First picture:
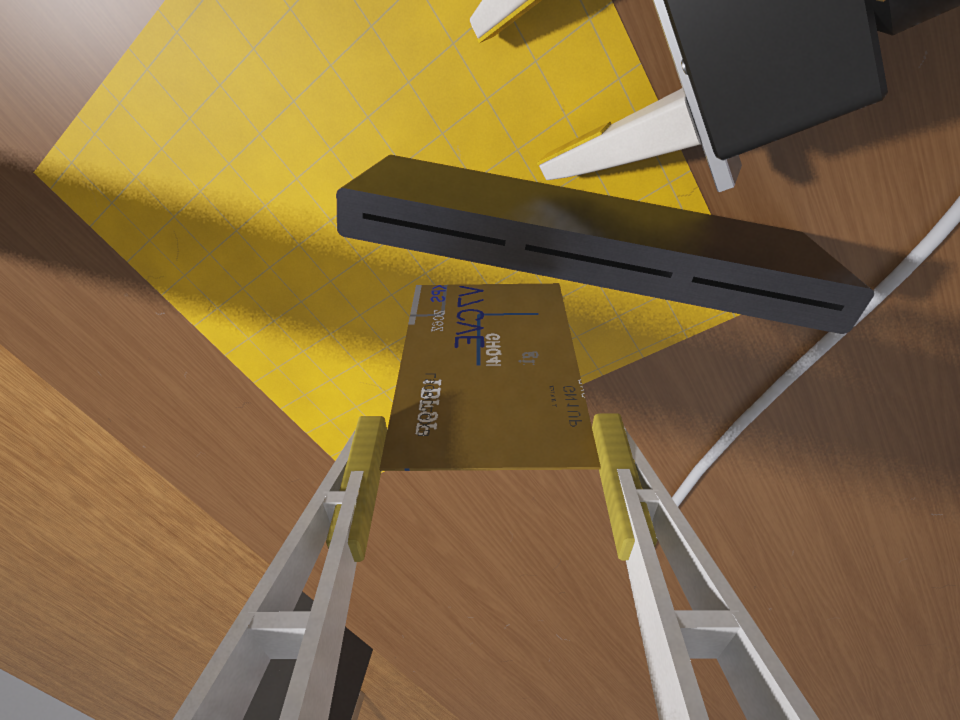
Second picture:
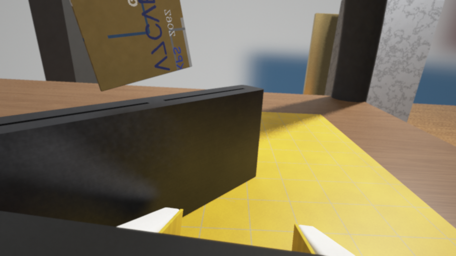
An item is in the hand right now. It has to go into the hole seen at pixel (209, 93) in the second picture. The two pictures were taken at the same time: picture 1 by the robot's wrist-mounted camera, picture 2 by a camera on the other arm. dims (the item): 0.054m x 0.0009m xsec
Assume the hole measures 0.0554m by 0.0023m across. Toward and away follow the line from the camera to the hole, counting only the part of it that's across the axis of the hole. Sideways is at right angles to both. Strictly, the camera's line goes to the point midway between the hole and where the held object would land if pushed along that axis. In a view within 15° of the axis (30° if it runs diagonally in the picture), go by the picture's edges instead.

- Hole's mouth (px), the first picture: (433, 229)
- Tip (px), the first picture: (487, 284)
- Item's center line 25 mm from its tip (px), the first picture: (488, 323)
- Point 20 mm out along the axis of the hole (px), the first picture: (420, 248)
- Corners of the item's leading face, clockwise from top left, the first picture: (419, 284), (555, 282), (555, 285), (420, 286)
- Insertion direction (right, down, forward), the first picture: [0.14, -0.54, 0.83]
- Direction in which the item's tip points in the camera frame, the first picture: [0.01, -0.64, 0.77]
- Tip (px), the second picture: (153, 76)
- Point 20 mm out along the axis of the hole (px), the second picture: (210, 54)
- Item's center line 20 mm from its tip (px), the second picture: (143, 33)
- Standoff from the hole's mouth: 9 mm
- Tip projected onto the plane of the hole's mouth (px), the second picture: (155, 94)
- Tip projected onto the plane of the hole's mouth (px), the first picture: (490, 275)
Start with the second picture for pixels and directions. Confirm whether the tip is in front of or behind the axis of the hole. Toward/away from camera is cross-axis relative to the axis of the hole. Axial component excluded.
In front
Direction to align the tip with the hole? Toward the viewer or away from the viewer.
Away
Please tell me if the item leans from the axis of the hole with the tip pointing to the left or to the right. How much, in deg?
10 degrees right
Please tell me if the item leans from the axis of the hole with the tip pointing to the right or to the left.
Right
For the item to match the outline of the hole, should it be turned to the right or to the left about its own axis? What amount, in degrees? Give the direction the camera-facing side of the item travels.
9 degrees left
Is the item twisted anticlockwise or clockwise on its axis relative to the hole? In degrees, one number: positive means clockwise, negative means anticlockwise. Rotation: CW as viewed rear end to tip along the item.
-9
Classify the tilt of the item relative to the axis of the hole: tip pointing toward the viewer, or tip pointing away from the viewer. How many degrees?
1 degree away
